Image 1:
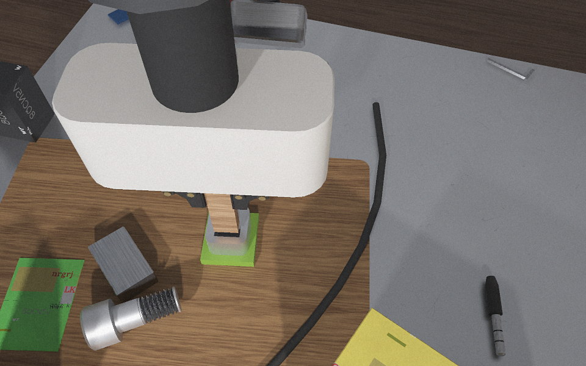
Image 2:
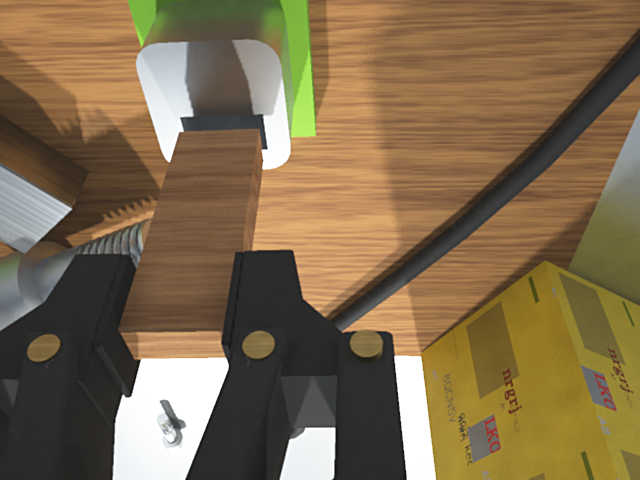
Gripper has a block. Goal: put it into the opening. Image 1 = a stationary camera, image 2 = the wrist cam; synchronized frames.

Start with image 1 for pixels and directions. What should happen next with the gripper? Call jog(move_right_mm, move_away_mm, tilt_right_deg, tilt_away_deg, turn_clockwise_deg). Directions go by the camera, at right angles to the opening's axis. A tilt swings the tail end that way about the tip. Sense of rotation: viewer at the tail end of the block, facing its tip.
jog(-0.2, -0.2, 0, 0, 0)
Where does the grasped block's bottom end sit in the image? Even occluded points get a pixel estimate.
(227, 227)
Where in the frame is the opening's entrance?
(227, 230)
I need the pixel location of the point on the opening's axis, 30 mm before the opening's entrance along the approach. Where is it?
(223, 210)
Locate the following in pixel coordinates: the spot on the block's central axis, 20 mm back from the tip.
(224, 213)
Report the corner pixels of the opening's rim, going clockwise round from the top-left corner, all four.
(215, 224), (240, 225), (239, 237), (213, 236)
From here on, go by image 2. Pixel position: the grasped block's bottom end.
(222, 145)
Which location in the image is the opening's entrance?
(225, 133)
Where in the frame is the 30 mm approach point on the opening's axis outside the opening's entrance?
(205, 223)
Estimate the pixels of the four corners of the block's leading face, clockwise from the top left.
(181, 131), (257, 129), (262, 157), (189, 160)
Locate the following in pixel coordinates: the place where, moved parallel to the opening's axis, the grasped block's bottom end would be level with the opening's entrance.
(225, 132)
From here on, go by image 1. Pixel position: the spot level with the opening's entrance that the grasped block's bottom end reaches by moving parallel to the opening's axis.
(227, 230)
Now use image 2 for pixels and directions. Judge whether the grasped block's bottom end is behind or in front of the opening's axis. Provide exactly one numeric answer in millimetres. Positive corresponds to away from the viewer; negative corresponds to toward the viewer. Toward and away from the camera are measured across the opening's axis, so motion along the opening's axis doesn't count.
-0.3
